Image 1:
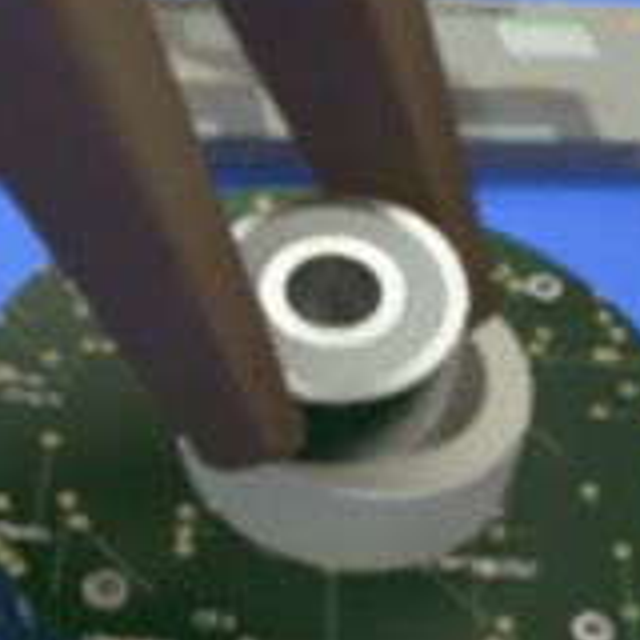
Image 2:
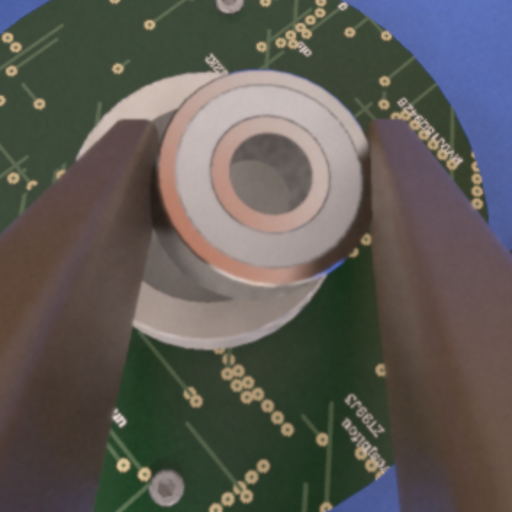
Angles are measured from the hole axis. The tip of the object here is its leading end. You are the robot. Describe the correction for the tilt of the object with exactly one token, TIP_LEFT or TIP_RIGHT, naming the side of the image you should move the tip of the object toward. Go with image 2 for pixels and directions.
TIP_RIGHT
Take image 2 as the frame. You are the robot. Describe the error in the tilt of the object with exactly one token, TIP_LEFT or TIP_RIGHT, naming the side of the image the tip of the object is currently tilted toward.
TIP_LEFT
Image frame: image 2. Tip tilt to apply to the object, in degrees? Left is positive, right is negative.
-10°
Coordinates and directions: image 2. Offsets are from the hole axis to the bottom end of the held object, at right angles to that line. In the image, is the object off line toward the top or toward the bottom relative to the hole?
Toward the bottom
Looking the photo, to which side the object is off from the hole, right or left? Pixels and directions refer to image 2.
Right
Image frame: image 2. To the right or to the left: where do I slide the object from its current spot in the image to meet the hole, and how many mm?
To the left, 6.2 mm
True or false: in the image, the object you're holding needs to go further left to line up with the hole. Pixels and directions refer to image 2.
True
